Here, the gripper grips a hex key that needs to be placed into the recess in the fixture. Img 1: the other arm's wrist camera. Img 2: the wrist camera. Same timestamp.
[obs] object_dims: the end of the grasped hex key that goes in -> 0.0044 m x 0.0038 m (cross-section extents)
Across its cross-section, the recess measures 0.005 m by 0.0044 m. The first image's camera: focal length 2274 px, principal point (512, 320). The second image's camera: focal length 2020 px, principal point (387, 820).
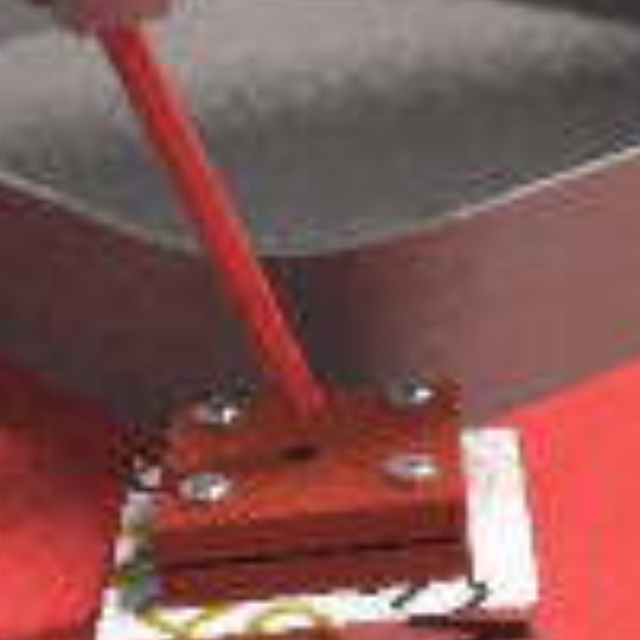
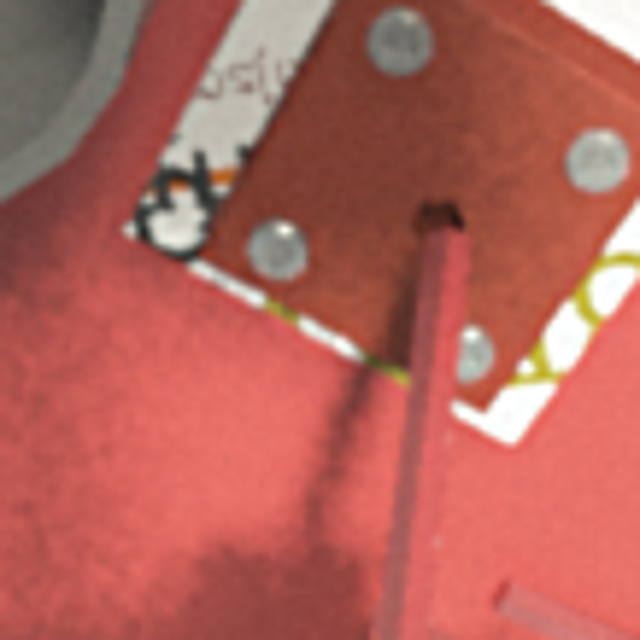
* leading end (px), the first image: (304, 408)
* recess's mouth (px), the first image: (296, 455)
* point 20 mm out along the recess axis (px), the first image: (273, 283)
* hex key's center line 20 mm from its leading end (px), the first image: (229, 256)
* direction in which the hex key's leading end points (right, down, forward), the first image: [0.34, 0.80, 0.49]
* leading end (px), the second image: (449, 244)
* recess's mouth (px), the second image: (438, 223)
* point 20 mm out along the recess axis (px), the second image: (419, 340)
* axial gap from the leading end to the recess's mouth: 6 mm
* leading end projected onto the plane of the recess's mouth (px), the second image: (453, 213)
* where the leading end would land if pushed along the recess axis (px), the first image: (310, 456)
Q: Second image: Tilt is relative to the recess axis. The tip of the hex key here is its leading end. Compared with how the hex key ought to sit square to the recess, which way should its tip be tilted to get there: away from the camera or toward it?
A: Away from the camera
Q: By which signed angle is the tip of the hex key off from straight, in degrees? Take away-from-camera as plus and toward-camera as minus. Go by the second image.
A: -17°
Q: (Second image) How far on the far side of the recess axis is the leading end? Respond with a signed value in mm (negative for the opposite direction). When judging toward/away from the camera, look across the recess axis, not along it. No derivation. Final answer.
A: -1
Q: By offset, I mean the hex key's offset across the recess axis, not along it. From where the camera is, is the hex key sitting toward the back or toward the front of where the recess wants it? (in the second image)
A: front
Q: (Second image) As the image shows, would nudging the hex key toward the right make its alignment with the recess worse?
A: Yes
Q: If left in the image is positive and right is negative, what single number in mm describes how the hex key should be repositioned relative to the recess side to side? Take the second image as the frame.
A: +1 mm
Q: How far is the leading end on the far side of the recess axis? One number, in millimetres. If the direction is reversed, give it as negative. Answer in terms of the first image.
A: -1
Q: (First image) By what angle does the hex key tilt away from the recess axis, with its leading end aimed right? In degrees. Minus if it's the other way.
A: 16
